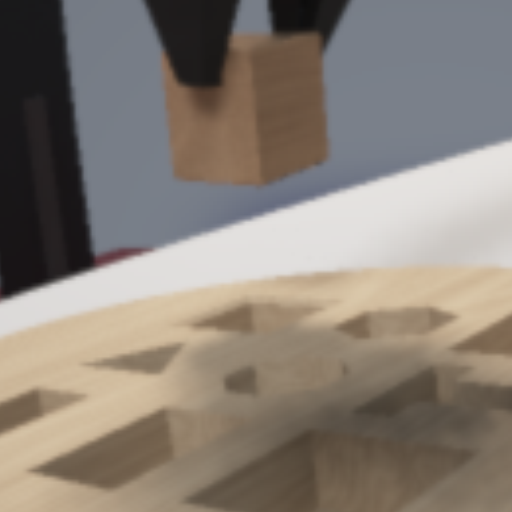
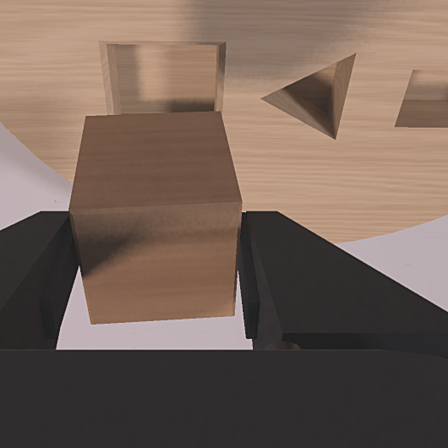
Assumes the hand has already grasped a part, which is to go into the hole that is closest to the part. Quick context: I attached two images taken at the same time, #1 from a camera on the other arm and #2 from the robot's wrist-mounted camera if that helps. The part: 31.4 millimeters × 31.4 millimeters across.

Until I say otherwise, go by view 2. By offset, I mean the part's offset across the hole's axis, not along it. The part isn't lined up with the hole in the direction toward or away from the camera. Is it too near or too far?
Too near
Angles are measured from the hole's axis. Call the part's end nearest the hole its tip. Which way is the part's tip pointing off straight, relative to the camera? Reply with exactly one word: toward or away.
away
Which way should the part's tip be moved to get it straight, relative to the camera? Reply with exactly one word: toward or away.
toward
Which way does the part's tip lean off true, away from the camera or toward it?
Away
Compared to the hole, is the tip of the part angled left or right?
Left.
